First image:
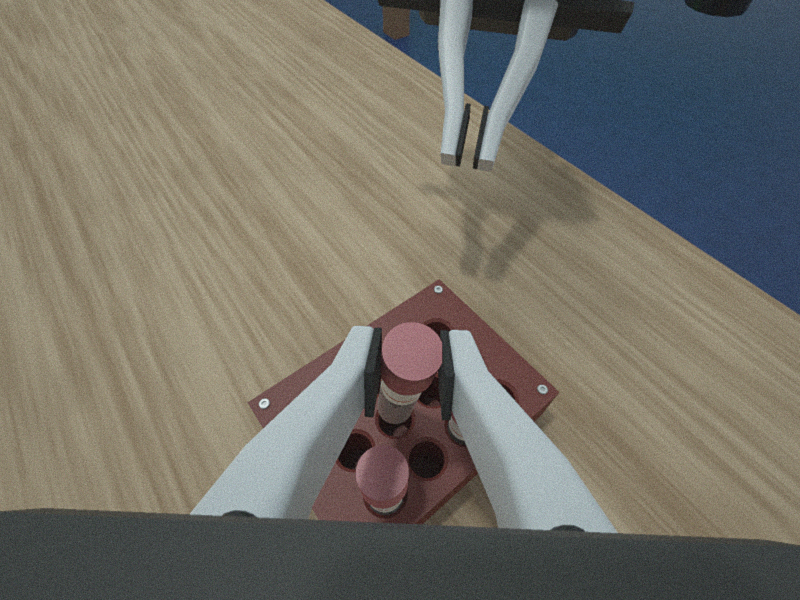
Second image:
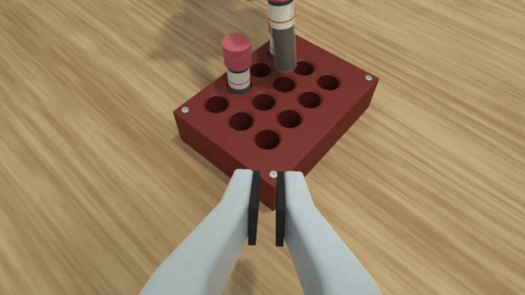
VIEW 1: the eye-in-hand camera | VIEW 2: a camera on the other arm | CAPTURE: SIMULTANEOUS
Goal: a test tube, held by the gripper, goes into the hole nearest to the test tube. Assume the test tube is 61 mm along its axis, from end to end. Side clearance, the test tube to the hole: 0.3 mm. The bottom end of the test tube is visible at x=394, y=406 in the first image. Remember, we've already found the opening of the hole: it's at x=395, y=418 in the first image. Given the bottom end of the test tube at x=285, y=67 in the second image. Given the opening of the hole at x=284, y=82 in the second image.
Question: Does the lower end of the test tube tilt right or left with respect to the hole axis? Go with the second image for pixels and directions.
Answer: right
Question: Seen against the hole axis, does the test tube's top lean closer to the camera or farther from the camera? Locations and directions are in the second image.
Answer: farther
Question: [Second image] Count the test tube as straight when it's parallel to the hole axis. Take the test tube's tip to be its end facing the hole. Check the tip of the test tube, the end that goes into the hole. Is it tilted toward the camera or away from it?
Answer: Toward the camera
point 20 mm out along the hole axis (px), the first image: x=394, y=400
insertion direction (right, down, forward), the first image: [-0.02, 0.58, 0.82]
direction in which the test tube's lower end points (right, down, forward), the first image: [-0.11, 0.47, 0.88]
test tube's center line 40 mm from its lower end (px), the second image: x=281, y=5
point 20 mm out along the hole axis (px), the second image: x=286, y=59
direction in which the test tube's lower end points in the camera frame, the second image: [0.10, 0.65, 0.75]
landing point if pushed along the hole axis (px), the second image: x=284, y=82
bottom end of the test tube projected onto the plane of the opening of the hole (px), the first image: x=395, y=418
